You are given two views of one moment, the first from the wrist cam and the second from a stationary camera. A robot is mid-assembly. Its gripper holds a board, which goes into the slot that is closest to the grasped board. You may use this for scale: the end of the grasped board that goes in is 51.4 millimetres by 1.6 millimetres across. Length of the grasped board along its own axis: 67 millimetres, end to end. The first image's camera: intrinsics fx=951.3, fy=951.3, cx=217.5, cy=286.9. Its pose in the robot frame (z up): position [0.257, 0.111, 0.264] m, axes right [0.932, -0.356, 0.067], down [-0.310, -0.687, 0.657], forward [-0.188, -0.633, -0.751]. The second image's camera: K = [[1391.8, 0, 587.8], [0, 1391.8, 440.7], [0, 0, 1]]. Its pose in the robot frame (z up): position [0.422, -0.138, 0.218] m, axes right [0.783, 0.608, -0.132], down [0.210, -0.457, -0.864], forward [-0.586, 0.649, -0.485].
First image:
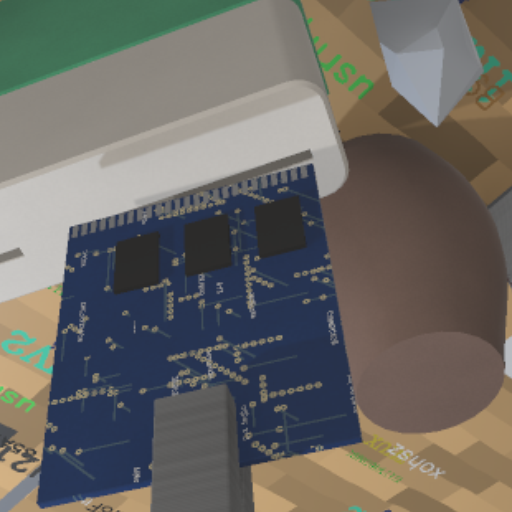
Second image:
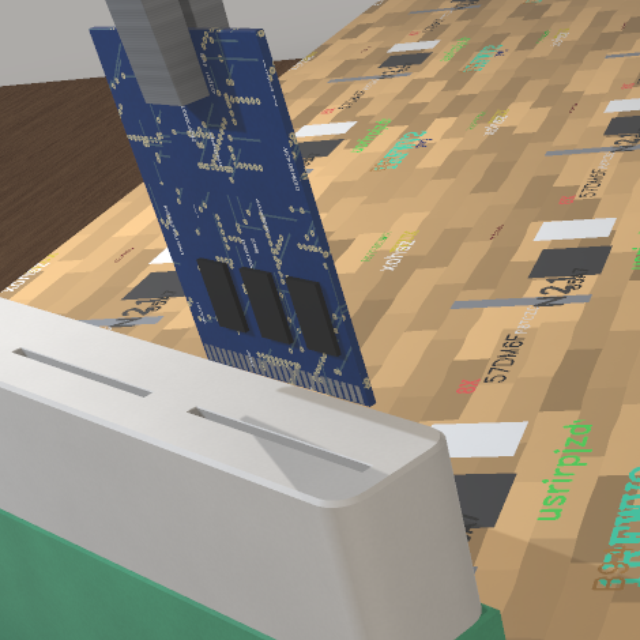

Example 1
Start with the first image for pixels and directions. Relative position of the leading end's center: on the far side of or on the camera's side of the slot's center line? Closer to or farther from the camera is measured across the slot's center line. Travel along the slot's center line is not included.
camera's side
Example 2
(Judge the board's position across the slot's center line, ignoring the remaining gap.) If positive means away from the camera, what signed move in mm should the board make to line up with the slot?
+6 mm
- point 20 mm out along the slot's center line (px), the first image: (200, 252)
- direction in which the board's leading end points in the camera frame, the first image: [-0.03, -0.69, 0.72]
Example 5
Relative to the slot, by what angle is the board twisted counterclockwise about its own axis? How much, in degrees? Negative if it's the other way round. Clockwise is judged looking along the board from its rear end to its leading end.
-3
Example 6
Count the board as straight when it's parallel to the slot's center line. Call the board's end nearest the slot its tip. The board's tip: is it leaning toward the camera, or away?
toward
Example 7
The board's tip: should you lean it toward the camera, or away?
away
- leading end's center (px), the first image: (189, 198)
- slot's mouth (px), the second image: (274, 437)
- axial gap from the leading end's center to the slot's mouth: 0.009 m
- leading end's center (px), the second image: (287, 380)
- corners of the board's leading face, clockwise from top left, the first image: (72, 225), (309, 163), (311, 169), (75, 231)
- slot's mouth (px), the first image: (195, 193)
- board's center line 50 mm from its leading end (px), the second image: (202, 125)
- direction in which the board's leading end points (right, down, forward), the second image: [0.19, 0.86, 0.48]
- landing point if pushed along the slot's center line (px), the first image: (187, 171)
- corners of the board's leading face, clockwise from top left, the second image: (210, 361), (216, 357), (374, 403), (367, 407)
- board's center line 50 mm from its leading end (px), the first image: (193, 389)
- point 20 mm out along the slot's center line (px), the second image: (248, 342)
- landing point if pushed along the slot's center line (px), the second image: (298, 424)
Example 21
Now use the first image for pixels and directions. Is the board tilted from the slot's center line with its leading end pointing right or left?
right
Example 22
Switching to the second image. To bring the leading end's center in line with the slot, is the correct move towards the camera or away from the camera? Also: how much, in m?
towards, 0.003 m
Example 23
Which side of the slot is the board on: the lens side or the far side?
the far side
